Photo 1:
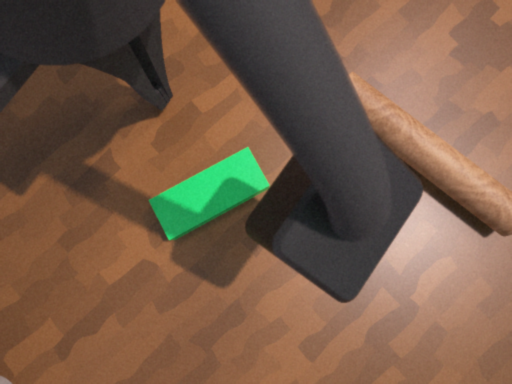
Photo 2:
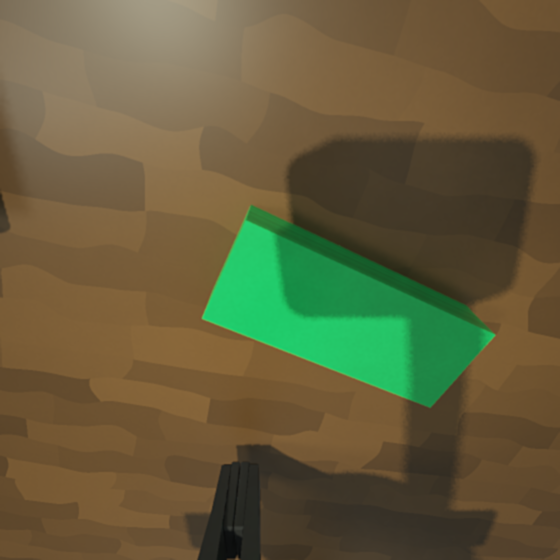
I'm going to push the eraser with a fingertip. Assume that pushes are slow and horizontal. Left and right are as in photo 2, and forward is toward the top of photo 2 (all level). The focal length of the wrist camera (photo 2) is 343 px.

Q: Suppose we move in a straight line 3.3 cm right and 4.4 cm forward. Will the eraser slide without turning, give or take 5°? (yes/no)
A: no

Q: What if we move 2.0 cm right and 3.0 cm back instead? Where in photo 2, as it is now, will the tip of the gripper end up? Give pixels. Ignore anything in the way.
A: [310, 539]

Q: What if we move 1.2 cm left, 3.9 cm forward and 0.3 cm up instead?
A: [176, 371]

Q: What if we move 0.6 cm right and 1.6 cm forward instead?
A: [263, 434]
